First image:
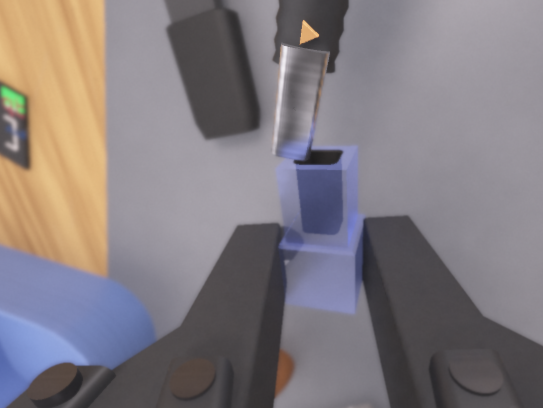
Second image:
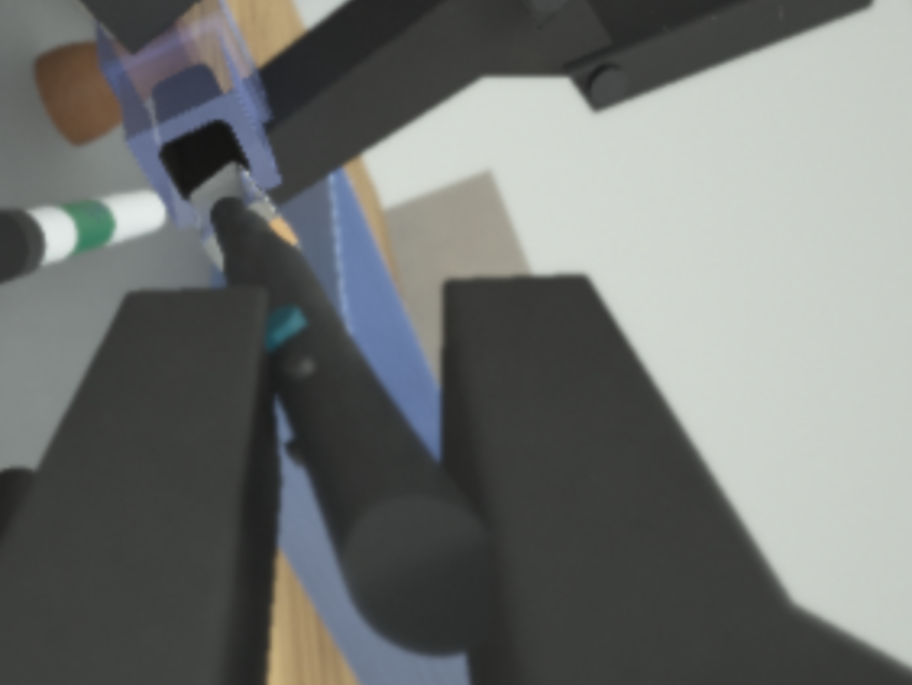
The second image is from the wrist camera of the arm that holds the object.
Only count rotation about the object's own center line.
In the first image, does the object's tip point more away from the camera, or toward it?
Away

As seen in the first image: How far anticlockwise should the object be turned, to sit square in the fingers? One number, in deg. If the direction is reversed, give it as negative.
-33.2

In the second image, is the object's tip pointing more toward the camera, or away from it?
Away
